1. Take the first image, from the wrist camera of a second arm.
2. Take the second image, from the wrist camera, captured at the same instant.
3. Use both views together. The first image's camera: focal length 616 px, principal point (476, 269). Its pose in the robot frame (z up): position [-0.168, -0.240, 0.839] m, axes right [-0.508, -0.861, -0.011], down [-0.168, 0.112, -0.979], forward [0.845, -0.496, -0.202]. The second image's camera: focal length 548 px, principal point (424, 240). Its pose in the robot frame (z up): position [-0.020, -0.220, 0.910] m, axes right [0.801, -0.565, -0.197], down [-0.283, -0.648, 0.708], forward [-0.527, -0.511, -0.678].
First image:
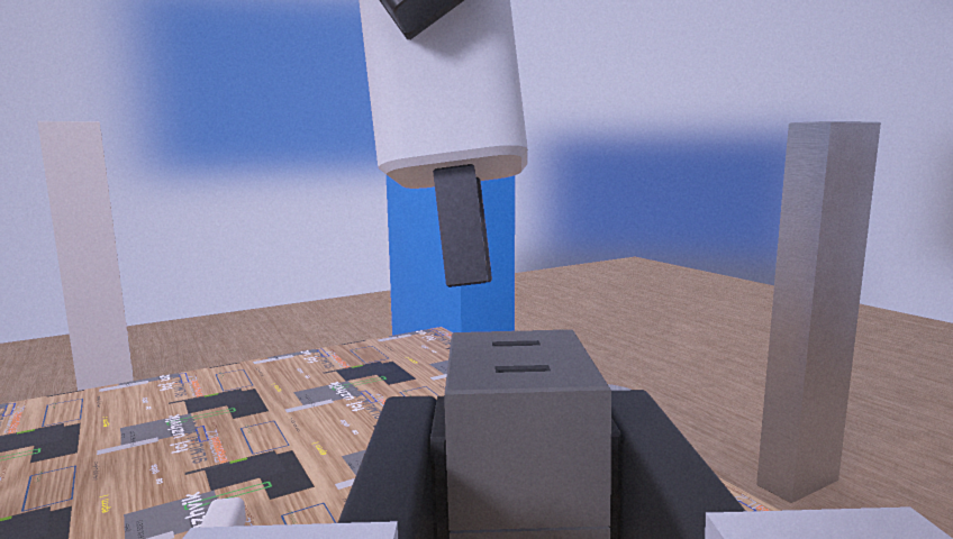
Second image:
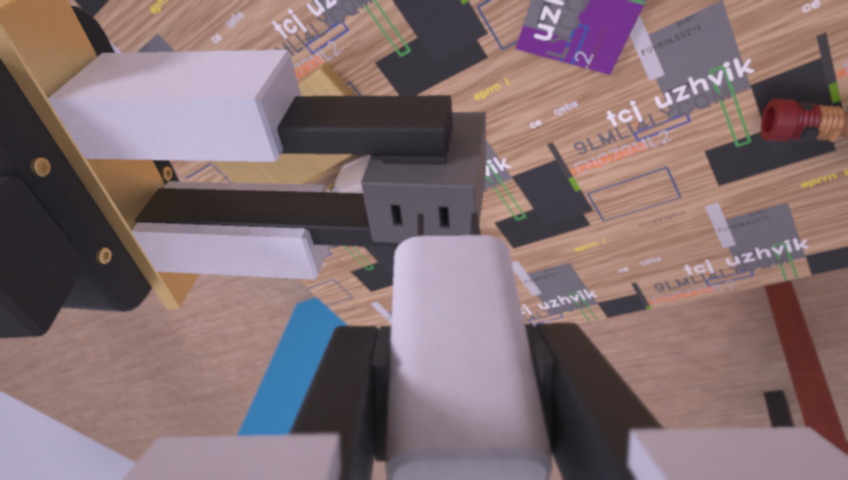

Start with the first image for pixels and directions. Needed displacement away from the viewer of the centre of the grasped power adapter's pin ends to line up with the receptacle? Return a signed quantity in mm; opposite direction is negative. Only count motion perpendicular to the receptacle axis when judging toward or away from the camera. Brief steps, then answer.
The first image: tip at (471, 284), receptacle at (519, 355)
The second image: tip at (447, 222), receptacle at (420, 216)
Let g be the gap along the axis, d the offset away from the first image's camera, and s the offset to the right in the first image
s ≈ -7.2 mm
In the first image it looks 11.4 mm out along the axis: 0.96 g + 0.3 d + 0.01 s = 11.4
In the second image it looks 6.6 mm across the axis (right is positive): 0.97 d + 0.23 s = 6.6
Solving: g = 9.3 mm, d = 8.5 mm
Final answer: -8.5

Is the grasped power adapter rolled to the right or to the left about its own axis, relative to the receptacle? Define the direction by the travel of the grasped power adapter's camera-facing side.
left

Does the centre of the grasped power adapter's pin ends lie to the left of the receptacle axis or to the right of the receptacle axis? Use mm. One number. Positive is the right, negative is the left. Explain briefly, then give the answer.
Tip at (471, 284), receptacle at (519, 355)
Gap along the axis ≈ 9.4 mm
Pushed straight in, it lands at (472, 340)
Its miss has a component of 46.1 px to the left
Scale that way ≈ 6.36 px/mm
Offset = 46.1 / 6.36 = 7.2 mm
Final answer: -7.2

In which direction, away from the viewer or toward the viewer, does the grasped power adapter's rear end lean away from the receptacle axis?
away

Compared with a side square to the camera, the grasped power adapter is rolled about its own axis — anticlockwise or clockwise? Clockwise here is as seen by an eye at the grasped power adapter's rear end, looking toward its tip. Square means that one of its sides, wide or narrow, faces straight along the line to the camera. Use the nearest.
clockwise

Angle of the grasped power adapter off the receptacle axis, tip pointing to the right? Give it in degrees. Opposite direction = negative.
5

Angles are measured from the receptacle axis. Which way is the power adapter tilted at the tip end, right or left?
Right
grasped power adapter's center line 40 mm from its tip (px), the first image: (442, 40)
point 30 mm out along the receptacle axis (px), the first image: (515, 152)
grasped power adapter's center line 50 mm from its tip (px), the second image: (460, 402)
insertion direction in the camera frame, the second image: [0.16, -0.70, 0.70]
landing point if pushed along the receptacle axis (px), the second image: (451, 197)
